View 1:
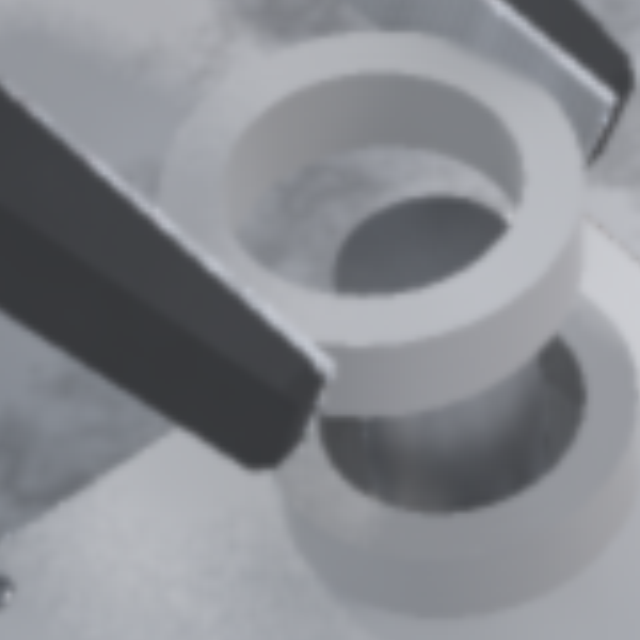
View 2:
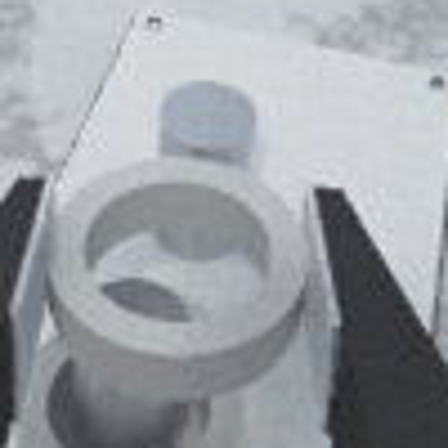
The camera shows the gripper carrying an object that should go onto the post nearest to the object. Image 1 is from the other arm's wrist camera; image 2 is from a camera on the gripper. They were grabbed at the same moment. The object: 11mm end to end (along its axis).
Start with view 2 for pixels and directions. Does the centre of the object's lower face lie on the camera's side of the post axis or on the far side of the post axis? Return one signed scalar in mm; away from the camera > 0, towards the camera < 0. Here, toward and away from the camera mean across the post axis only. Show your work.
View 2: bottom at (176, 294), post at (132, 326)
View 1: bottom at (379, 255), post at (429, 266)
Let g be the gap along the axis, d the offset away from view 2's camera, and s the offset to the right in view 2
s ≈ 6.5 mm
In view 2 it looks 5.0 mm out along the axis: 0.58 g + 0.81 d - 0.02 s = 5.0
In view 1 it looks 1.9 mm out along the axis: 0.65 g - 0.56 d - 0.51 s = 1.9
Solving: g = 8.3 mm, d = 0.4 mm
Answer: 0.4
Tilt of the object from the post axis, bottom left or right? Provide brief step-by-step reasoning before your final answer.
Bottom at (176, 294)
10 mm back along its center line: (177, 251)
If it were straight, that would be at (179, 254)
The difference has a component of 2.3 px left
At about 6.61 px/mm, that's 2.3 / 6.61 = 0.3 mm
Its rear end leans asin(0.3 / 10) = 2° that way, so its bottom points right
Answer: right
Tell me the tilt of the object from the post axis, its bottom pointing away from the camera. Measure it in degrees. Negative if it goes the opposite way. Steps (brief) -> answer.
If it were straight, the object would be seen about 37° from end-on
It's seen about 40° from end-on
Its rear end leans 40 - 37 = 3° away from the camera, so its bottom points towards the camera
Answer: -3
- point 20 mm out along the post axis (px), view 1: (407, 132)
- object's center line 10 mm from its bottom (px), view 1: (374, 187)
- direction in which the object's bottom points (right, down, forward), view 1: [-0.07, 0.69, 0.72]
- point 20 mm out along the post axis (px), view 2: (137, 246)
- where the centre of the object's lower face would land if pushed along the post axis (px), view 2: (173, 326)
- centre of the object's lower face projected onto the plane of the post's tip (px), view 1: (389, 309)
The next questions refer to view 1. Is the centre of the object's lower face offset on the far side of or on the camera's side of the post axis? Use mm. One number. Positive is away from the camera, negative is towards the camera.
-4.6
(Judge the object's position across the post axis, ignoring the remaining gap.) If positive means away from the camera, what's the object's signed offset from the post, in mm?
-4.6 mm
